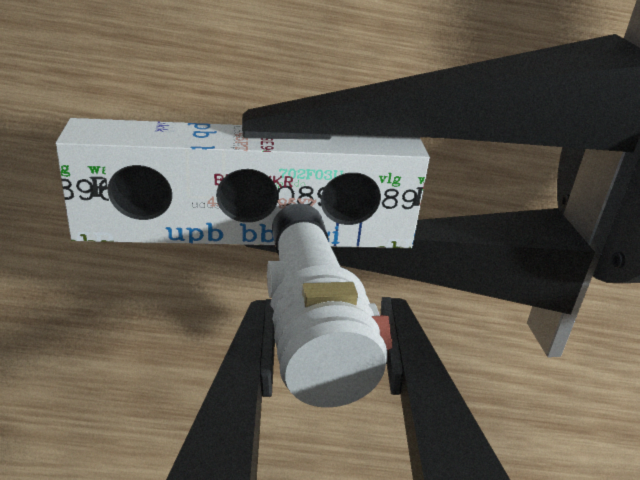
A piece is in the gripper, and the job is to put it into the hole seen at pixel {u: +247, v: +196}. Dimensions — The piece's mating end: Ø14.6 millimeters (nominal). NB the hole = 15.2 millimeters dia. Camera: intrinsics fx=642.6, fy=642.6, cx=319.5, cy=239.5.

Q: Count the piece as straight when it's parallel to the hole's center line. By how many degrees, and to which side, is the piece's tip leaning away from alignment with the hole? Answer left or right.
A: 5 degrees, left
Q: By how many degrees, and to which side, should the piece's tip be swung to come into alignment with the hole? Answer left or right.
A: 5 degrees, right
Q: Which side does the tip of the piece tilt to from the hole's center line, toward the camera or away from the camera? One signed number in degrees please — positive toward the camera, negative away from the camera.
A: -1
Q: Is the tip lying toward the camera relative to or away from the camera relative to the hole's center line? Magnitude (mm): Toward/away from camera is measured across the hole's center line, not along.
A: away, 9.4 mm
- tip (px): [297, 224]
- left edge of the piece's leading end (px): [272, 226]
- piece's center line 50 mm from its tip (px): [328, 343]
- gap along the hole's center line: 0.7 mm
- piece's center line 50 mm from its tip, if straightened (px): [309, 348]
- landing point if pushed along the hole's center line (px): [297, 223]
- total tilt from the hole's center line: 5 degrees
